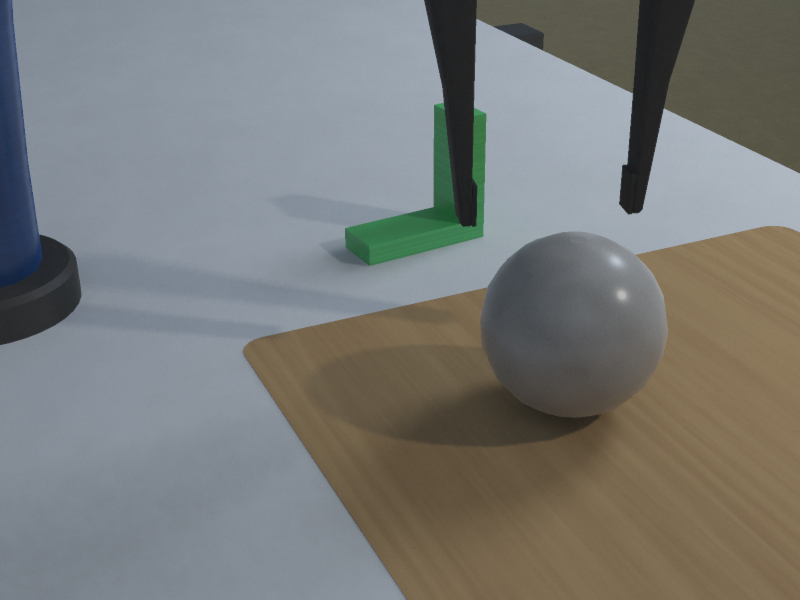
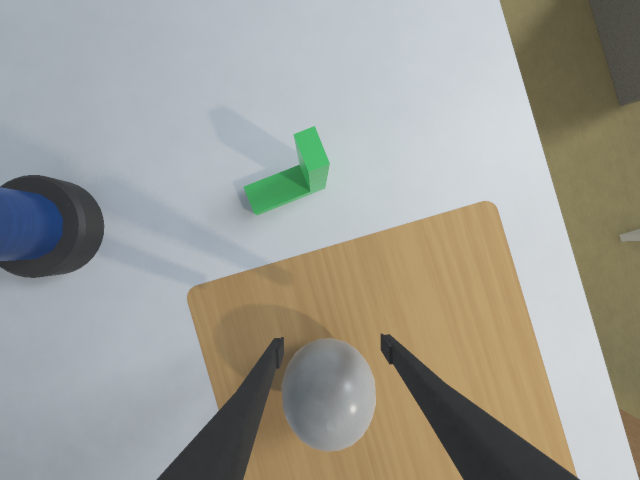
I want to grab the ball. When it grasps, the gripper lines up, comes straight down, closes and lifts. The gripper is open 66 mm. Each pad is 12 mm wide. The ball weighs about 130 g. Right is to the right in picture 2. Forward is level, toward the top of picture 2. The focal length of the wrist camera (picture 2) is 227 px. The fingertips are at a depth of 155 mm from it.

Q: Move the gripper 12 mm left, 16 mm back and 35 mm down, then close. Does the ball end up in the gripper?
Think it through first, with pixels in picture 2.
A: Open fingertips: (275, 346) and (354, 343)
Their height above the table: 29 mm
Way in: a finger hits the ball at (359, 363).
Answer: No.
